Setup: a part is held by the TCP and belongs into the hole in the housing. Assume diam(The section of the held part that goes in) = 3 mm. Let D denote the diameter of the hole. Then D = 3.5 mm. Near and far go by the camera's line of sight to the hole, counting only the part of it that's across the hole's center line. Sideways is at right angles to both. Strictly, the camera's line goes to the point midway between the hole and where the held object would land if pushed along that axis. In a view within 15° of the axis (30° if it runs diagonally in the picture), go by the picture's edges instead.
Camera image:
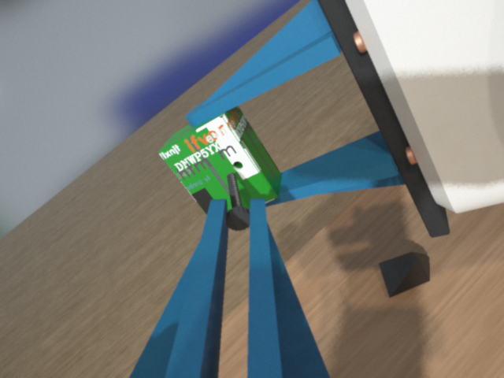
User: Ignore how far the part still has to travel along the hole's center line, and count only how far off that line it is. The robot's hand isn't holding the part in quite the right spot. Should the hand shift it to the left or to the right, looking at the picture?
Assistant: It should shift it to the right.
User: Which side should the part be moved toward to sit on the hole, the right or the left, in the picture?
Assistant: right
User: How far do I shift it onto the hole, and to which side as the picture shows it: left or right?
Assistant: 0.7 mm to the right
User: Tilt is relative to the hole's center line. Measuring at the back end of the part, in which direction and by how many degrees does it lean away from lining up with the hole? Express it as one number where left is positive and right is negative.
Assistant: -19°
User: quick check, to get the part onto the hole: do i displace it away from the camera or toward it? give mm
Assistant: toward the camera, 1.1 mm
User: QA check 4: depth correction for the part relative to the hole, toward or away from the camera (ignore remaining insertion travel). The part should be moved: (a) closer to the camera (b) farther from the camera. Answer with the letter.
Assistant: a
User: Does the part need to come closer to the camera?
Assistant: Yes.
